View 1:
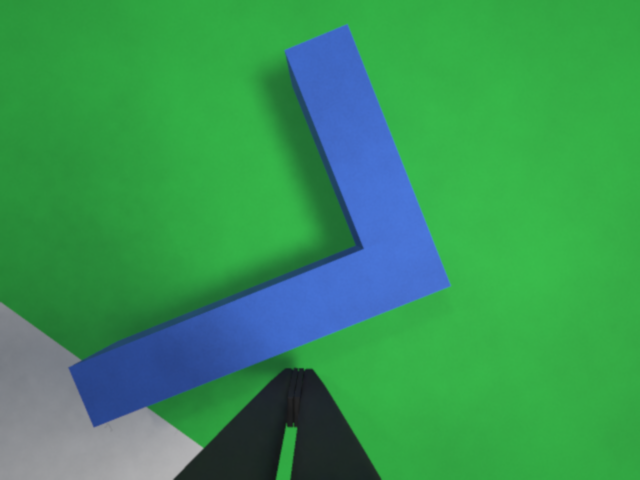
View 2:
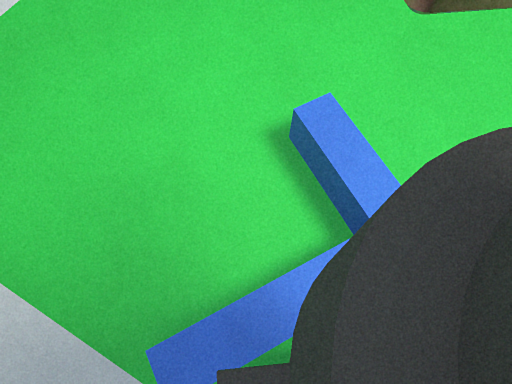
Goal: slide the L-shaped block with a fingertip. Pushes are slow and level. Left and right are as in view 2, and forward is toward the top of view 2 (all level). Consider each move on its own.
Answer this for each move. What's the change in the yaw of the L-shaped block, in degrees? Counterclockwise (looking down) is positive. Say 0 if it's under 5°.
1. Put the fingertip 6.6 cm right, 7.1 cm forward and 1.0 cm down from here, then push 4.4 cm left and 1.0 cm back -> 0
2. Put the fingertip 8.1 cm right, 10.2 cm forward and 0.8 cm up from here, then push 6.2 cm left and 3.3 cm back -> 0
